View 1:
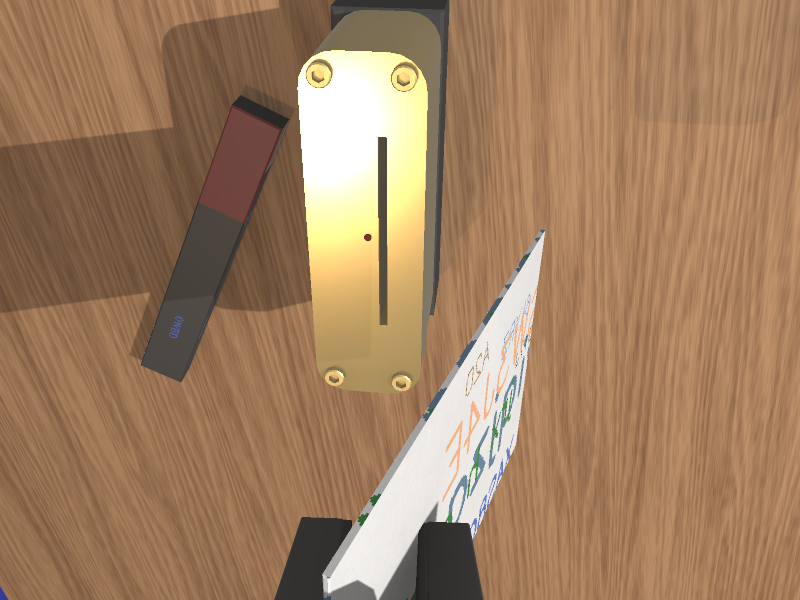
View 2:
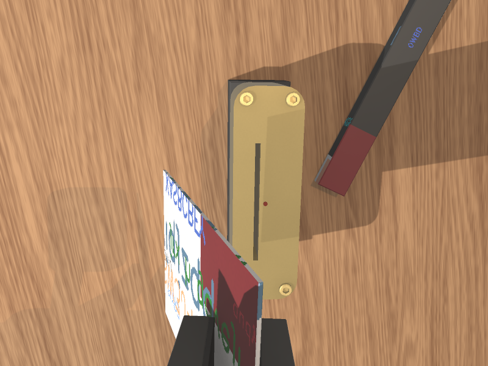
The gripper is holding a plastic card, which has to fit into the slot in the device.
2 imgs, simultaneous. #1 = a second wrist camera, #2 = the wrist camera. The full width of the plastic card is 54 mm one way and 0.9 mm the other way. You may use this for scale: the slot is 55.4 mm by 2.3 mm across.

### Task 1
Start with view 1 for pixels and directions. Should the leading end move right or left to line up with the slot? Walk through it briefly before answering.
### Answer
Leading end at [527, 346], slot at [382, 238]
Gap along the axis ≈ 45.2 mm
Pushed straight in, it lands at [523, 243]
Its miss has a component of 140.1 px right
Scale that way ≈ 3.85 px/mm
Offset = 140.1 / 3.85 = 36.4 mm
So: left
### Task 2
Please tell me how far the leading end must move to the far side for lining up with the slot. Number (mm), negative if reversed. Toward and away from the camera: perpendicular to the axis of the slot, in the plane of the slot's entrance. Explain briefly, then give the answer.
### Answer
View 1: leading end at [527, 346], slot at [382, 238]
View 2: leading end at [165, 243], slot at [256, 203]
Let g be the gap along the axis, d the offset away from view 1's camera, and s the offset to the right in view 1
s ≈ 36.4 mm
In view 1 it looks 12.9 mm out along the axis: 0.48 g + 0.86 d - 0.16 s = 12.9
In view 2 it looks 4.0 mm out along the axis: 0.3 g - 0.89 d - 0.35 s = 4.0
Solving: g = 45.3 mm, d = -3.5 mm
So: 3.5
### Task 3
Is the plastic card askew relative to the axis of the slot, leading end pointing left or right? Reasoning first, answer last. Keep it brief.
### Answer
Leading end at [527, 346]
50 mm back along its center line: [440, 514]
If it were straight, that would be at [534, 538]
The difference has a component of 95.0 px left
At about 6.54 px/mm, that's 95.0 / 6.54 = 14.5 mm
Its tail end leans asin(14.5 / 50) = 17° that way, so its leading end points right
So: right
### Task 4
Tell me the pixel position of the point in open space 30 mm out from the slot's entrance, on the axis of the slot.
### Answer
[364, 299]
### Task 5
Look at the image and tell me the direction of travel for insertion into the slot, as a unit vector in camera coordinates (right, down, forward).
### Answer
[0.12, -0.53, 0.84]
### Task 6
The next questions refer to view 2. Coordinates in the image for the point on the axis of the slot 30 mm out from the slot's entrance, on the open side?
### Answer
[263, 225]
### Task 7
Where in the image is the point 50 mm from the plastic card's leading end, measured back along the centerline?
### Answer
[203, 315]
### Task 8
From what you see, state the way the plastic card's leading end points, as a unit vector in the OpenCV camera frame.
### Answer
[-0.35, -0.25, 0.90]
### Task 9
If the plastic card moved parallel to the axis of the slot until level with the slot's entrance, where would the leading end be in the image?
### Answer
[175, 206]
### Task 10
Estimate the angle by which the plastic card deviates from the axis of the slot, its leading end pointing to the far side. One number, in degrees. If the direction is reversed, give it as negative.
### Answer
-1
